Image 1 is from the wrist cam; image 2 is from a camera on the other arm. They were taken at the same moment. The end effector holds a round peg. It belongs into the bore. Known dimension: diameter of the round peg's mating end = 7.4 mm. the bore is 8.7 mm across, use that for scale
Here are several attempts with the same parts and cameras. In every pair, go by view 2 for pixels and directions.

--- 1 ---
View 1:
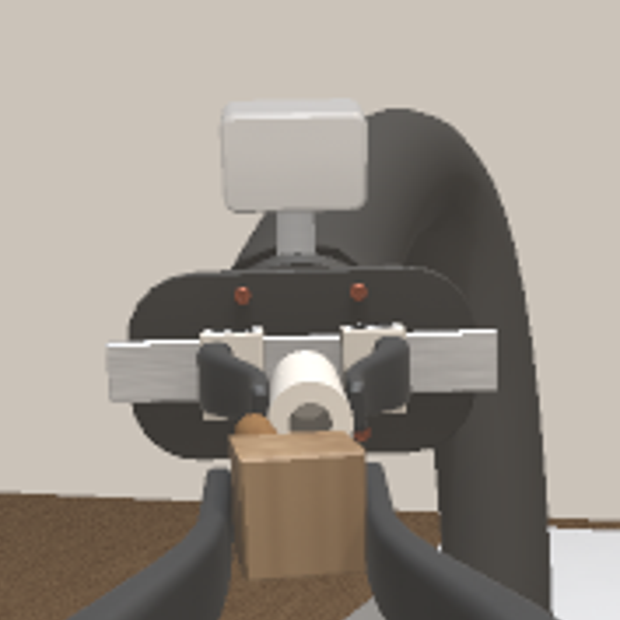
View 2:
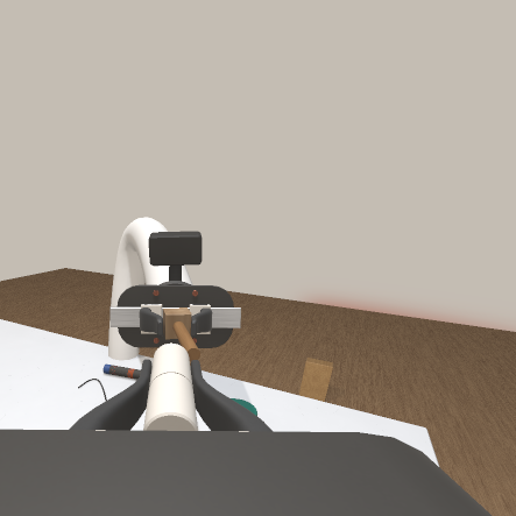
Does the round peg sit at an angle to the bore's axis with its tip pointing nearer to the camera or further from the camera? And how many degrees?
further, 1°

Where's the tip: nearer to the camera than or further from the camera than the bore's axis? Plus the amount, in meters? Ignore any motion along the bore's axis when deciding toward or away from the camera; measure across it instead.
further, 0.001 m

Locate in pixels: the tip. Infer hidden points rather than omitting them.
[193, 354]

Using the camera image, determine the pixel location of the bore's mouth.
[171, 360]

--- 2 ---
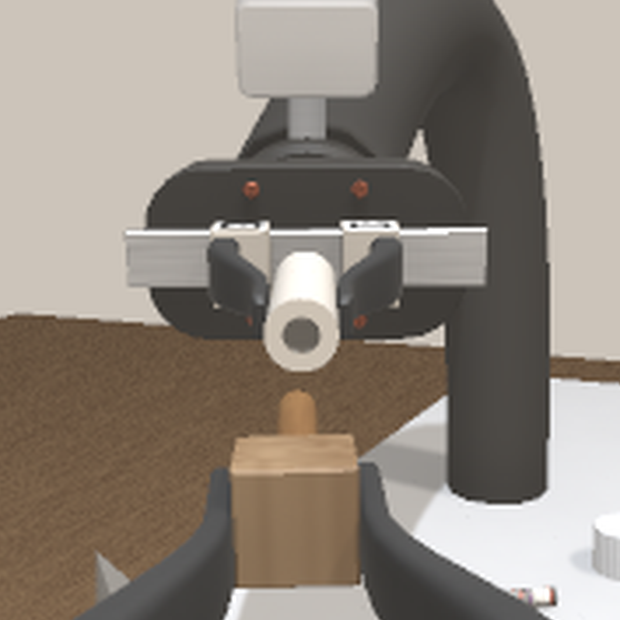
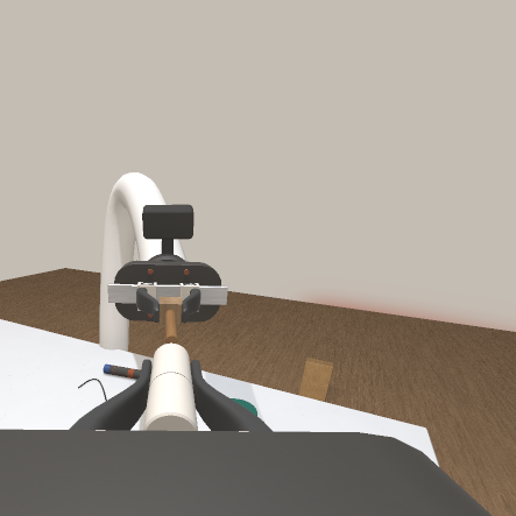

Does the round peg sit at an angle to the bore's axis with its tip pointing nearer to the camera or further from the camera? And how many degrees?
further, 5°

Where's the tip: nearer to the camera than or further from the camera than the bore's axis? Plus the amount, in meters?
further, 0.004 m

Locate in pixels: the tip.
[171, 341]

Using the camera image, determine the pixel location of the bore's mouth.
[171, 360]
